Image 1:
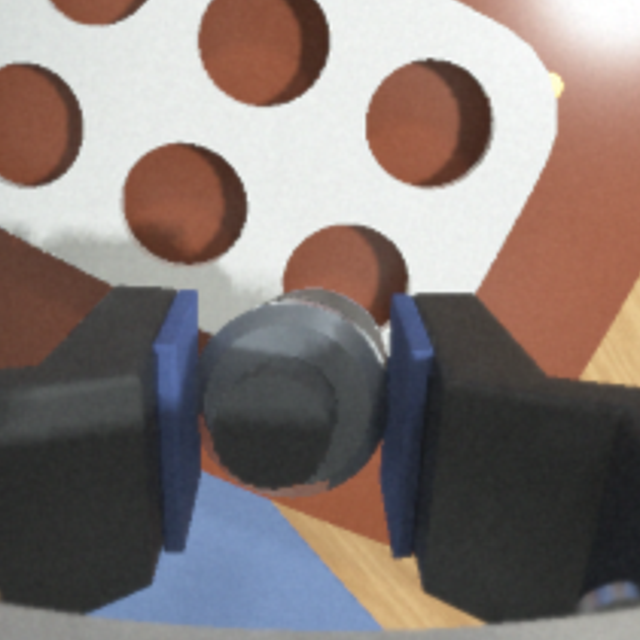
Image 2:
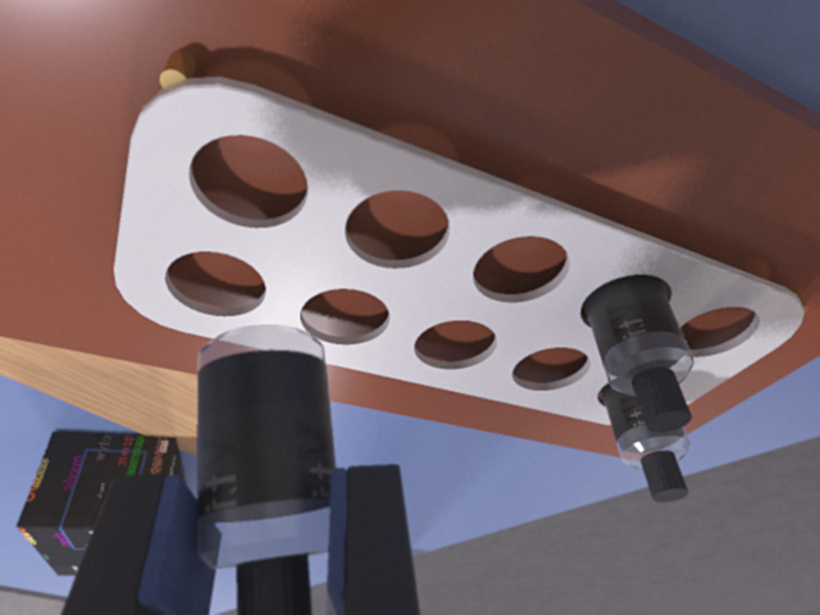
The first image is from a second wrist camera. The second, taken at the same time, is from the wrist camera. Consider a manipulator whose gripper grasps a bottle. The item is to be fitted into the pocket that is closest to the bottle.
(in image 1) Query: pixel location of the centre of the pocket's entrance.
(346, 285)
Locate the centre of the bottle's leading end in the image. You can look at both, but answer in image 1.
(313, 359)
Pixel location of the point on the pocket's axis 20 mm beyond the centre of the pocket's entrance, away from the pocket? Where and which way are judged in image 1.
(352, 323)
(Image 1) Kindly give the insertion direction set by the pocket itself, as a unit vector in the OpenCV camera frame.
[0.03, -0.14, 0.99]
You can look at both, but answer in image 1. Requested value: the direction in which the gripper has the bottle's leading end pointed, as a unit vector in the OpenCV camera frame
[0.13, 0.14, 0.98]
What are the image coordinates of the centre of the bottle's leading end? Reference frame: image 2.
(262, 344)
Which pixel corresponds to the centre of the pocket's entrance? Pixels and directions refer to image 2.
(249, 185)
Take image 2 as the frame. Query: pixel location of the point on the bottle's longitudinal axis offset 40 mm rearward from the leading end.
(274, 606)
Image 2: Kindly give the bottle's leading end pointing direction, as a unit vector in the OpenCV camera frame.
[-0.15, -0.90, 0.40]
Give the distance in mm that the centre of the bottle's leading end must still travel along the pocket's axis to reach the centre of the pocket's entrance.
40 mm
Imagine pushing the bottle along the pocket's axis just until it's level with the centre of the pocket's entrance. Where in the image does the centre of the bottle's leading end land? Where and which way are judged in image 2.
(284, 192)
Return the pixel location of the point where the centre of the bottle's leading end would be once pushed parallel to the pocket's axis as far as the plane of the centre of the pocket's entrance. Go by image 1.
(310, 273)
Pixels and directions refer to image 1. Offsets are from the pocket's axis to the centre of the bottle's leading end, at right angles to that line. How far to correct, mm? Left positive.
-7 mm
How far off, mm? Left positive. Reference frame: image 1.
7 mm
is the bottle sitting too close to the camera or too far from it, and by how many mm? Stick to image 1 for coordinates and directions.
too close to the camera, 3 mm
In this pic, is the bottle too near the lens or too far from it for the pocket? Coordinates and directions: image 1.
Too near
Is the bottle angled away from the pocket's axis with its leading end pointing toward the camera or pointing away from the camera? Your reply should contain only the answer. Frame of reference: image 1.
Away
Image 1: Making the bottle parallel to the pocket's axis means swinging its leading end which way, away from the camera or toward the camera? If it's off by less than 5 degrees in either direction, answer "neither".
Toward
